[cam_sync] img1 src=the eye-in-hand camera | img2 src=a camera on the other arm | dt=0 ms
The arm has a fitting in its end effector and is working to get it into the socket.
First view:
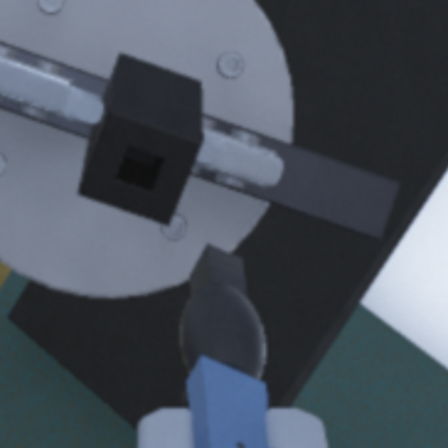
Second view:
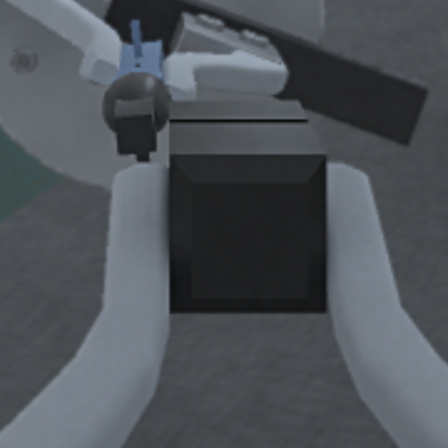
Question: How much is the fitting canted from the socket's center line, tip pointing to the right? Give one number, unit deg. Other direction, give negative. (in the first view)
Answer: -1.2

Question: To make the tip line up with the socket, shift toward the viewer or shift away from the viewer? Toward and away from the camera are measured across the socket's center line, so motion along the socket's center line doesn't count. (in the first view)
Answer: toward

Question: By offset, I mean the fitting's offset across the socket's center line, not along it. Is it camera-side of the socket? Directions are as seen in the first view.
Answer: No.

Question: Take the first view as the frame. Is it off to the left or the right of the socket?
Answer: right

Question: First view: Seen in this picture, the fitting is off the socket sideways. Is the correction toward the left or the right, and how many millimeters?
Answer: Toward the left, 9 mm

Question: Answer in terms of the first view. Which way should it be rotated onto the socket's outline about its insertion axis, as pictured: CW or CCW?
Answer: CCW

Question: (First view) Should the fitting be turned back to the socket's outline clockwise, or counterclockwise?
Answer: counterclockwise

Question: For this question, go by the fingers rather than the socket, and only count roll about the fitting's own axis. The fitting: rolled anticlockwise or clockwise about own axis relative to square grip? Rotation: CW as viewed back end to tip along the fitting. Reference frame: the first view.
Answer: clockwise
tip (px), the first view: (215, 265)
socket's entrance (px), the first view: (139, 169)
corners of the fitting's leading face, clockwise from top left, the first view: (207, 241), (241, 257), (224, 289), (189, 273)
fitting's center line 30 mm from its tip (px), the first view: (230, 427)
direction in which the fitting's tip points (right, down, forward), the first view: [0.01, -0.31, 0.95]
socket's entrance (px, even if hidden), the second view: (234, 164)
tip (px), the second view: (135, 134)
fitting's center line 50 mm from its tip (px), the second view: (140, 56)
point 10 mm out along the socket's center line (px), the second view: (229, 140)
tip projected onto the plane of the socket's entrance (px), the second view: (129, 172)
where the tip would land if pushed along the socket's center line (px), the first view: (212, 201)

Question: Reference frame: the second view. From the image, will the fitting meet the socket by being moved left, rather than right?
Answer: No

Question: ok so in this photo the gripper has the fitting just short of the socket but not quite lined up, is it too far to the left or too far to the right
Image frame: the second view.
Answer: too far to the left
